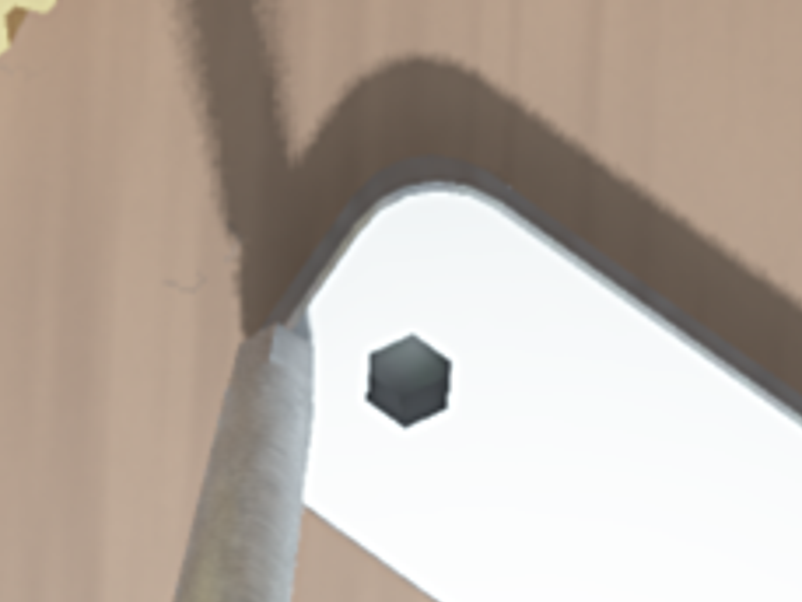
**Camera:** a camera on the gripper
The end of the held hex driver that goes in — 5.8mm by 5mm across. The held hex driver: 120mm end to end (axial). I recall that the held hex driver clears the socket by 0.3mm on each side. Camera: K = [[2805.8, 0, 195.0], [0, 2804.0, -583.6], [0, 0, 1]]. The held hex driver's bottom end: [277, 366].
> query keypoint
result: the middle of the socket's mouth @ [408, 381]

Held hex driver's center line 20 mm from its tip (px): [259, 458]
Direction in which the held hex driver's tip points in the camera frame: [0.08, 0.07, 0.99]
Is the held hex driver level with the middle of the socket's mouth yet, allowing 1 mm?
Yes
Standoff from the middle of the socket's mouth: 0.3 mm
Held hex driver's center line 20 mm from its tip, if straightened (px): [274, 469]
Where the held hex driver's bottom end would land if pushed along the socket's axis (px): [277, 364]
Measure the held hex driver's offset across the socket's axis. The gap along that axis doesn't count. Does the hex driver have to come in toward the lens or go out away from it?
out
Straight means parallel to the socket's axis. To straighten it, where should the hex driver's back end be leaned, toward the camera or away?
It should be leaned away from the camera.
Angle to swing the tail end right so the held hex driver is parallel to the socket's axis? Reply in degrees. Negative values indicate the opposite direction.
2
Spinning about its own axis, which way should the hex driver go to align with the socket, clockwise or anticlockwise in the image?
It should go clockwise.
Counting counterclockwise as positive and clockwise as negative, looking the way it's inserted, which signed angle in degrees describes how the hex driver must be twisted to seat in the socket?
-5°
